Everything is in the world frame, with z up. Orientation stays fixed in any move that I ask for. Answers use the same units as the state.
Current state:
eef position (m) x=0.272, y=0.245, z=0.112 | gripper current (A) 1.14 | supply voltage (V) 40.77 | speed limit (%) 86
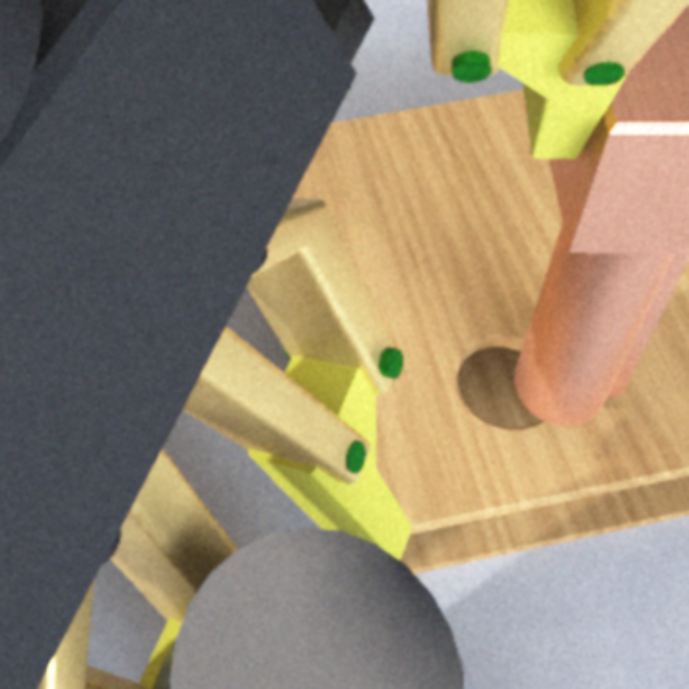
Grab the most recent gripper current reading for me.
1.14 A
